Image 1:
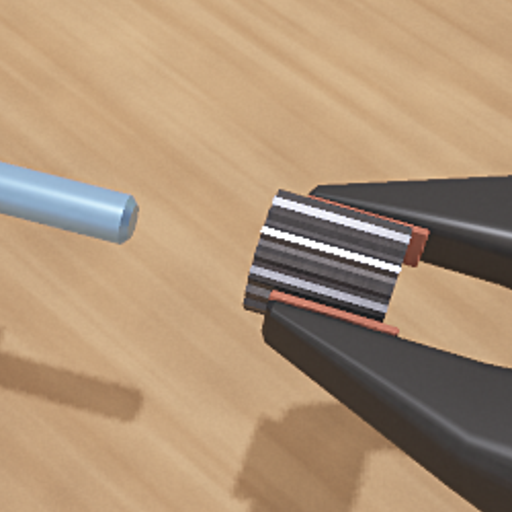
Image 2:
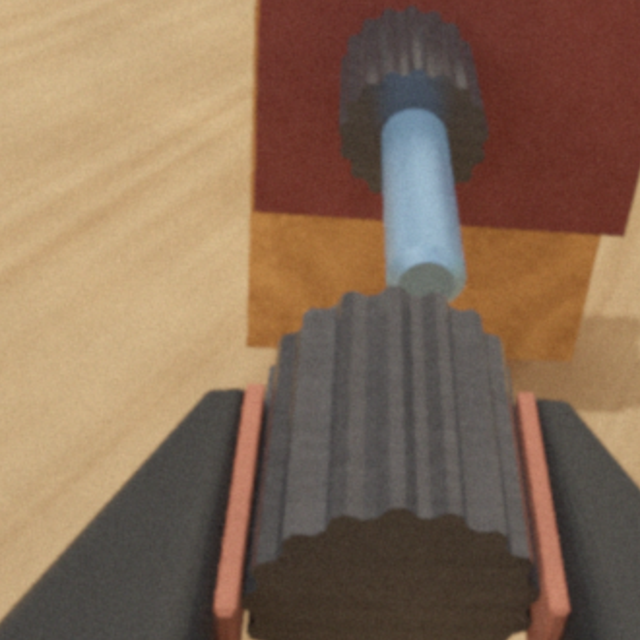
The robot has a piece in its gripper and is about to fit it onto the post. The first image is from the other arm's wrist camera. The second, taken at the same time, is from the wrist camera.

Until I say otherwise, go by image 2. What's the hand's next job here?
Tilt the piece's tail end 2° to the near side, pivoting on its leading end. Shift the piece 4.0 mm right and 7.7 mm to the far side. Then guide it straight on.

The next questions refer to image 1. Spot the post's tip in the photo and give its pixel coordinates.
[133, 221]

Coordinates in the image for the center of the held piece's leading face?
[261, 249]

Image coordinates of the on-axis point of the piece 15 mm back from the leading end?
[349, 275]

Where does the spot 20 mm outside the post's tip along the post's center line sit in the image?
[243, 250]

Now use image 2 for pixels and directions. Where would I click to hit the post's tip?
[426, 285]

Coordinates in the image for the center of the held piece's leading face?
[390, 379]

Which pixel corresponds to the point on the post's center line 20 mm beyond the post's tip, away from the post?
[437, 411]

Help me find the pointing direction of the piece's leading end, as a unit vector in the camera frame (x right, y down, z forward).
[-0.10, -0.59, 0.80]

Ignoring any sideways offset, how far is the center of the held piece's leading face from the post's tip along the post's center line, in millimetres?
24.0 mm

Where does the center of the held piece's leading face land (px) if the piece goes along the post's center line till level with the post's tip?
[385, 228]

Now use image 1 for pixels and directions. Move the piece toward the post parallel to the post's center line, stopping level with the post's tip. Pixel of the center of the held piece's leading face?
[123, 213]
